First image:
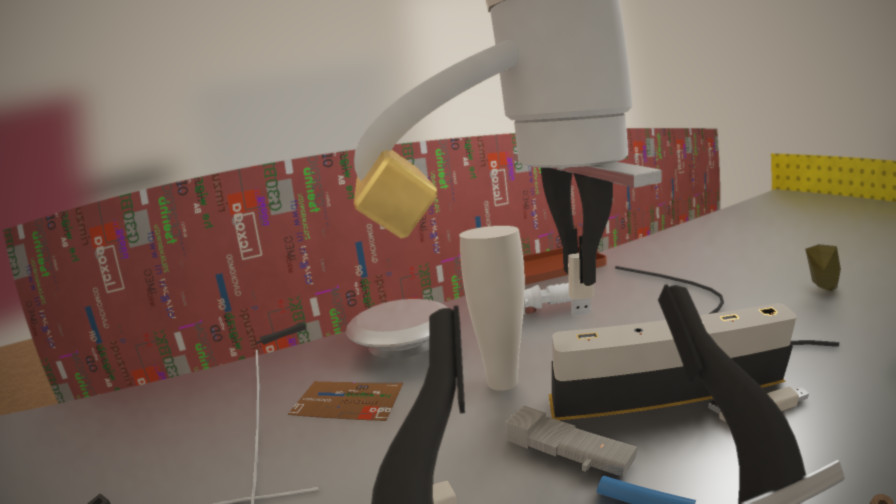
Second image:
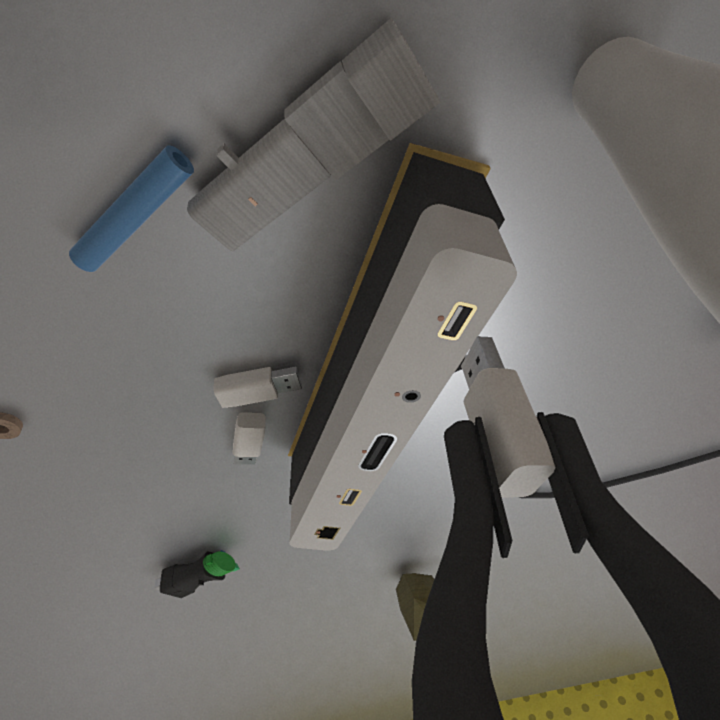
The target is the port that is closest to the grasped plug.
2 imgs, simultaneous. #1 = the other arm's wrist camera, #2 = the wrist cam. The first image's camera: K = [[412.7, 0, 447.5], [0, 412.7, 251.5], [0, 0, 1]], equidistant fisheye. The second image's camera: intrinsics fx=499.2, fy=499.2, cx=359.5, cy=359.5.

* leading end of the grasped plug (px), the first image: (580, 313)
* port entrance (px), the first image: (587, 335)
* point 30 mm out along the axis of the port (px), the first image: (587, 295)
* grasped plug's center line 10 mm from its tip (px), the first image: (581, 299)
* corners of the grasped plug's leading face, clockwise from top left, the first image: (571, 313), (588, 311), (590, 314), (572, 316)
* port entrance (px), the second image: (456, 321)
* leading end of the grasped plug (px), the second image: (476, 351)
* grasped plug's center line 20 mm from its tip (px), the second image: (498, 412)
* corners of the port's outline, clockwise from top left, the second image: (458, 304), (473, 307), (455, 338), (440, 334)
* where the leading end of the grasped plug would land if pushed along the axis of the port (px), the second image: (464, 310)
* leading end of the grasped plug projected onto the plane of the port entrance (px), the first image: (580, 336)

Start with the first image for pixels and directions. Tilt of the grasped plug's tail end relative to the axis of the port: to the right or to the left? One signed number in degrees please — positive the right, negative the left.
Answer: 0.5

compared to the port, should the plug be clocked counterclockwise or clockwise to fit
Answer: clockwise

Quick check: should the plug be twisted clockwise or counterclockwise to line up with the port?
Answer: clockwise

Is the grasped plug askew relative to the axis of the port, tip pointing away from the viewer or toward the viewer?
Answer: toward

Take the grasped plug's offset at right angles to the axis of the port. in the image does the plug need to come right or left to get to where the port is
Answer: right

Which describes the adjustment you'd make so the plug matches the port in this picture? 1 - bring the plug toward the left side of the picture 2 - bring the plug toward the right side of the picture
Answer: 2

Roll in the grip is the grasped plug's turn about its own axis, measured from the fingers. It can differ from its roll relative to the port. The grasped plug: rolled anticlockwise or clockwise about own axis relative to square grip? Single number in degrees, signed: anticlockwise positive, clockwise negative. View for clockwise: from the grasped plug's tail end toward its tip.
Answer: -16.8

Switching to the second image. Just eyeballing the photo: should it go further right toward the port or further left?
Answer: It should go further left.

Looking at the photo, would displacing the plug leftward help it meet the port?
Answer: Yes
